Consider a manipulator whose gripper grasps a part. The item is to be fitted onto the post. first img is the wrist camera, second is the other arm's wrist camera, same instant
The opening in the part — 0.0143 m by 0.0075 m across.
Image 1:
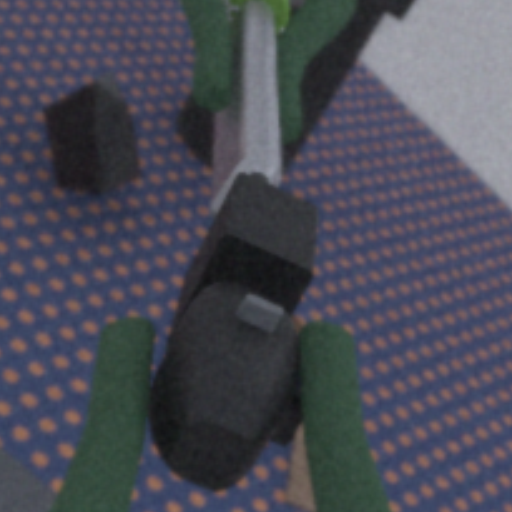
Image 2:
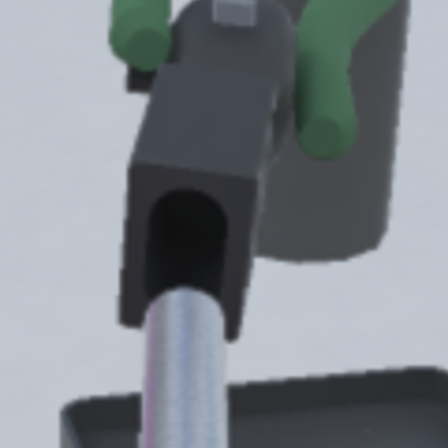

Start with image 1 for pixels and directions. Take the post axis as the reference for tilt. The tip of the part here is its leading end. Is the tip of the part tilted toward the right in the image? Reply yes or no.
yes

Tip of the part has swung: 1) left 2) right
2

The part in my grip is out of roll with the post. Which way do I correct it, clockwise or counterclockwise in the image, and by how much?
Clockwise, by 5°.

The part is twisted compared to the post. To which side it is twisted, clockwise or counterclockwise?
Counterclockwise

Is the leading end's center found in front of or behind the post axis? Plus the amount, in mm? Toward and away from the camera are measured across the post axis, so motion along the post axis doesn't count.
1.4 mm in front

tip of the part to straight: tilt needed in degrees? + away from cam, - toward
-7°

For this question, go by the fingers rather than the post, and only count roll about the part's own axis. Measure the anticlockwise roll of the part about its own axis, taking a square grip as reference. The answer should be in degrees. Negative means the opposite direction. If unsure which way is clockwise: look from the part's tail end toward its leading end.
-23

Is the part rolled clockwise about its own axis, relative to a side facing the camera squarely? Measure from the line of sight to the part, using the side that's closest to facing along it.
yes
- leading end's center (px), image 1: (250,245)
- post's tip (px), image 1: (245,200)
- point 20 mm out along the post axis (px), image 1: (245,276)
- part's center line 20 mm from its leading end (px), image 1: (236,316)
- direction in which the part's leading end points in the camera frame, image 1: [0.10, -0.49, 0.87]
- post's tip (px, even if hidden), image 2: (184,347)
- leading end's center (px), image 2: (185,254)
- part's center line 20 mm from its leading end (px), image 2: (210,151)
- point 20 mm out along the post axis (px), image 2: (184,240)
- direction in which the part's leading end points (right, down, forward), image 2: [-0.13, 0.63, -0.76]
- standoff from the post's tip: 14.3 mm
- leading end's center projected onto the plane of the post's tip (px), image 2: (185,332)
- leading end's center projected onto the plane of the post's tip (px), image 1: (250,192)
